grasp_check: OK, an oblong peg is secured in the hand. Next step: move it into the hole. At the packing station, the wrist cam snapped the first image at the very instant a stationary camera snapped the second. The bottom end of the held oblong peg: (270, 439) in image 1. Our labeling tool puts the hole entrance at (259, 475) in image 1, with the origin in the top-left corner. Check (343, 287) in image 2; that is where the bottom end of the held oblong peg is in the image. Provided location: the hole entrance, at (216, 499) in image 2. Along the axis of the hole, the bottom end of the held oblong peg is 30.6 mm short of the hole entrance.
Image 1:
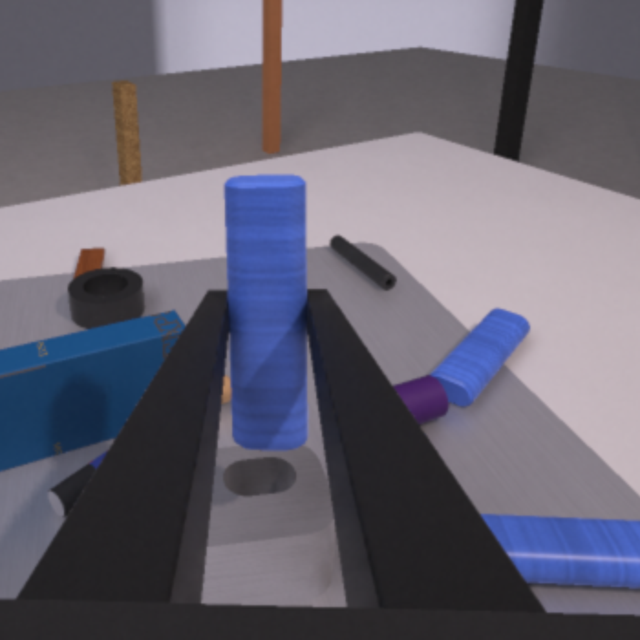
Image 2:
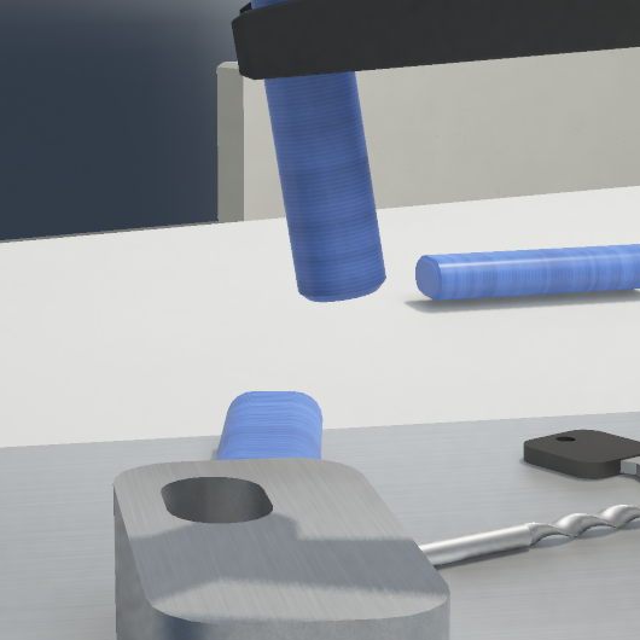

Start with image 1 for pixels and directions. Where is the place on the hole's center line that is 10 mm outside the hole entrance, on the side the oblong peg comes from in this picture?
(259, 451)
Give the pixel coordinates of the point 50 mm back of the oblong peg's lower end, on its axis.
(266, 264)
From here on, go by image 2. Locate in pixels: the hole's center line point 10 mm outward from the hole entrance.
(215, 432)
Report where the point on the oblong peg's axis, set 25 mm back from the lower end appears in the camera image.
(315, 112)
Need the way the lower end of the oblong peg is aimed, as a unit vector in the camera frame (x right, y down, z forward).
[0.18, 0.96, 0.21]
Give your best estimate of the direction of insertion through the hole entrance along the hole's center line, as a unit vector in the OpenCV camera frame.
[0.02, 0.98, 0.20]
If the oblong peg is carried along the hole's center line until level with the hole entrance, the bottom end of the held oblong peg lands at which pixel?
(341, 495)
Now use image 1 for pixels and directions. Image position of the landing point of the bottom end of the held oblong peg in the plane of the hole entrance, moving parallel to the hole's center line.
(269, 523)
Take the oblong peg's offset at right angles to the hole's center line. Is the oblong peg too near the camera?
Yes
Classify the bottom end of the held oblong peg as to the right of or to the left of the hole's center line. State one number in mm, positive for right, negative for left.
3.0
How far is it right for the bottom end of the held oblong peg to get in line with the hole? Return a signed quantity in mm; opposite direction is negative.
-3.0
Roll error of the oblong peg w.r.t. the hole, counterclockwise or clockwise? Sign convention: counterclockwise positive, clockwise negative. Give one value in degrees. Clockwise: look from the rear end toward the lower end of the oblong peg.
-10.9
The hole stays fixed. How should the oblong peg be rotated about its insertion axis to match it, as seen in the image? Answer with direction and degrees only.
counterclockwise 10.9 degrees
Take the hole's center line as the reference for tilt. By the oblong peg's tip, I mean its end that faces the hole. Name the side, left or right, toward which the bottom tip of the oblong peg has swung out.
right
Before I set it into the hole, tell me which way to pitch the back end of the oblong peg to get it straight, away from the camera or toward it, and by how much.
Toward the camera by 8.9°
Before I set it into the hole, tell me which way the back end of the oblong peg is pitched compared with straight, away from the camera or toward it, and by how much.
Away from the camera by 8.9°
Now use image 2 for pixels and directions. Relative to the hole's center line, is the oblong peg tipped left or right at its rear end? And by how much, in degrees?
Left, 9.0 deg
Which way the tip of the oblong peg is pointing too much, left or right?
It points too much to the right.
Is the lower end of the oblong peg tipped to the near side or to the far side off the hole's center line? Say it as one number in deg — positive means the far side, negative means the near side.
1.3
